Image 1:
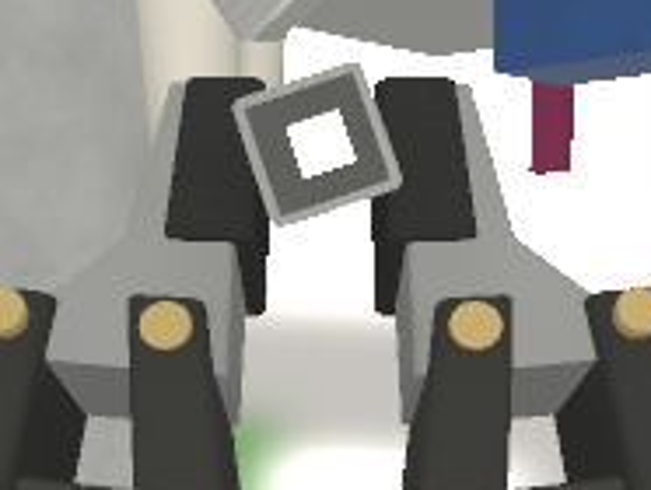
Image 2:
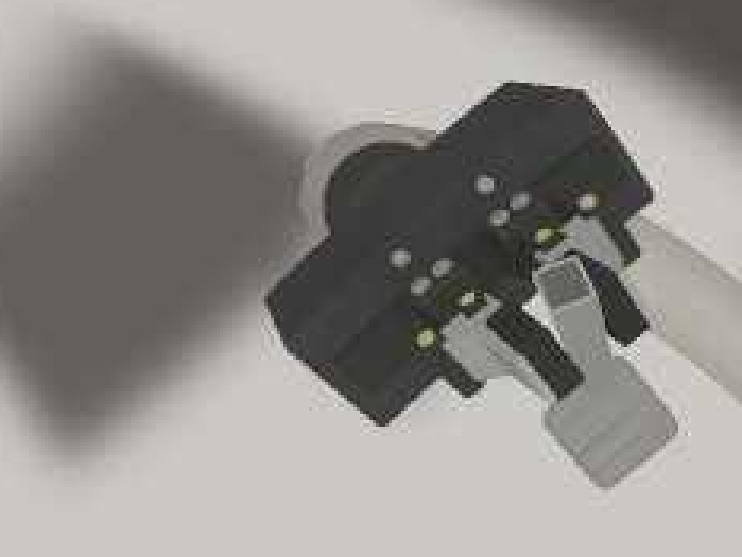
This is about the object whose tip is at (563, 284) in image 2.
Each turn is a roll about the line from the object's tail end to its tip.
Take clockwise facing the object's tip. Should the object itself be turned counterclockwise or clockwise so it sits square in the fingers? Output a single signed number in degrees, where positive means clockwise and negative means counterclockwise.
-19
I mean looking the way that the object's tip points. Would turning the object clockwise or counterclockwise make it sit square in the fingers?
Clockwise
